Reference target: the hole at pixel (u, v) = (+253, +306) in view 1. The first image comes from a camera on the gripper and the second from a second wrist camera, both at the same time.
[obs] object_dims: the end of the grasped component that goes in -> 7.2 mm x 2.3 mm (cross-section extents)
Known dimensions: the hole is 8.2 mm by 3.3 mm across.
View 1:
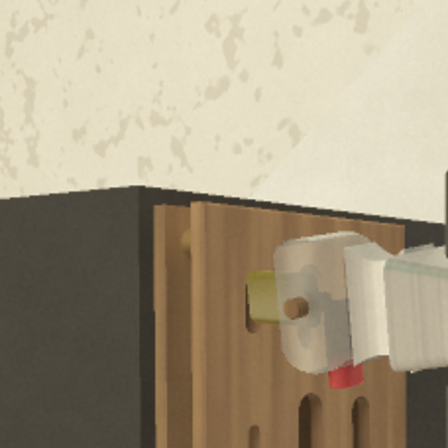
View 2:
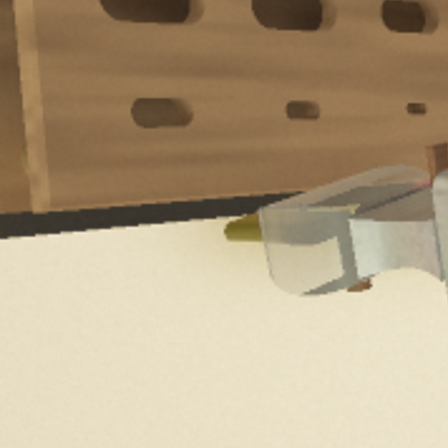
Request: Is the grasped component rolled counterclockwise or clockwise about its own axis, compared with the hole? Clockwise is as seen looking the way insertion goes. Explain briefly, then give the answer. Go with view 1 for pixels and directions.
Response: Across its tip, its midline runs from [251, 270] to [257, 322]
Matched to the hole, that would run from [255, 270] to [253, 322]
So it's rolled about 10° counterclockwise
Final answer: Counterclockwise

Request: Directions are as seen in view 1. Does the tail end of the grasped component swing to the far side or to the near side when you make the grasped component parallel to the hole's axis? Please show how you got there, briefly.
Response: If it were straight, the grasped component would be seen about 44° from end-on
It's seen about 43° from end-on
Its tail end leans 44 - 43 = 1° to the near side, so its tip points to the far side
Final answer: Far side

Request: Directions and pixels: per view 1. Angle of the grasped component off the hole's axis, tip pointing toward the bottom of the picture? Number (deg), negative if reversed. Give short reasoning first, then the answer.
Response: Tip at [254, 296]
30 mm back along its center line: [426, 307]
If it were straight, that would be at [432, 292]
The difference has a component of 15.2 px toward the bottom of the picture
At about 8.22 px/mm, that's 15.2 / 8.22 = 1.8 mm
Its tail end leans asin(1.8 / 30) = 3° that way, so its tip points toward the top of the picture
Final answer: -3

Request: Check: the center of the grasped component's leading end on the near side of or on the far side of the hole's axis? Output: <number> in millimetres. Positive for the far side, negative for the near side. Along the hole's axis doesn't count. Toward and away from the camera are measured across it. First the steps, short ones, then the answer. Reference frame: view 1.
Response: View 1: tip at [254, 296], hole at [253, 306]
View 2: tip at [248, 226], hole at [163, 112]
Let g be the gap along the axis, d the offset away from view 1's camera, and s the offset downward in view 1
s ≈ -1.5 mm
In view 1 it looks 0.2 mm out along the axis: 0.7 g + 0.71 d = 0.2
In view 2 it looks 12.4 mm across the axis (down is positive): -1.0 d + 0.03 s = 12.4
Solving: g = 12.9 mm, d = -12.4 mm
Final answer: -12.4
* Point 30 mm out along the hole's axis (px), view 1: [410, 304]
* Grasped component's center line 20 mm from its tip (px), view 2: [403, 228]
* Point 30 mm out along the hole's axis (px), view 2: [370, 94]
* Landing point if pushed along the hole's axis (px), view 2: [163, 227]
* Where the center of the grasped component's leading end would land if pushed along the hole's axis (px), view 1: [188, 297]
